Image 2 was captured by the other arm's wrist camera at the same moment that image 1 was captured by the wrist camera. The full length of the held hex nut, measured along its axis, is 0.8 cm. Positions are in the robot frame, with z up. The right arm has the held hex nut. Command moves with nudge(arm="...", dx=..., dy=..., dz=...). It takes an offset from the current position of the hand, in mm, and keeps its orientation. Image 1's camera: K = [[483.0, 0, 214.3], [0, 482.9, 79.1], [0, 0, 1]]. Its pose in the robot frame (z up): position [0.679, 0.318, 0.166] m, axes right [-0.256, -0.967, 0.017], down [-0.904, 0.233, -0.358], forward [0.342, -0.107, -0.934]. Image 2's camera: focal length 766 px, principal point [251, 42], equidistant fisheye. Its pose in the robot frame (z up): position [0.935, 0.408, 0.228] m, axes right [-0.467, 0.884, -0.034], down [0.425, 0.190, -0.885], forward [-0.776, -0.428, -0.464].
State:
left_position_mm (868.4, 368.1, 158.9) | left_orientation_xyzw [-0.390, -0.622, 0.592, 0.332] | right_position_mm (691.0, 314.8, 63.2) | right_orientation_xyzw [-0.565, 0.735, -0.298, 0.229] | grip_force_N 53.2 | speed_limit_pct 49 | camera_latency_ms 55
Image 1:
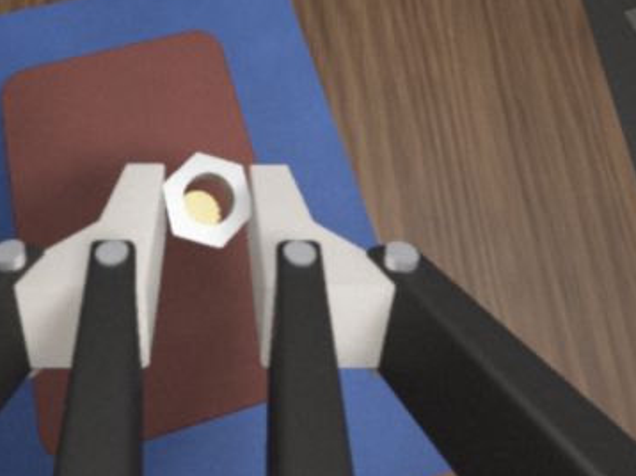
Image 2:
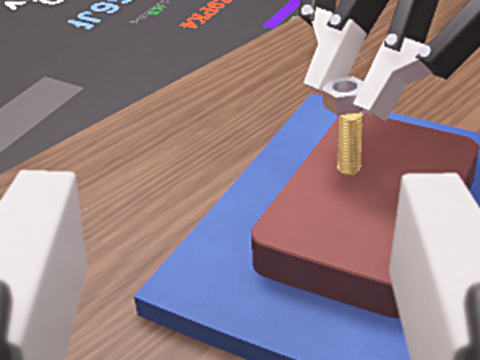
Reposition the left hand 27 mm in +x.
nudge(arm="left", dx=27.0, dy=0.0, dz=0.0)
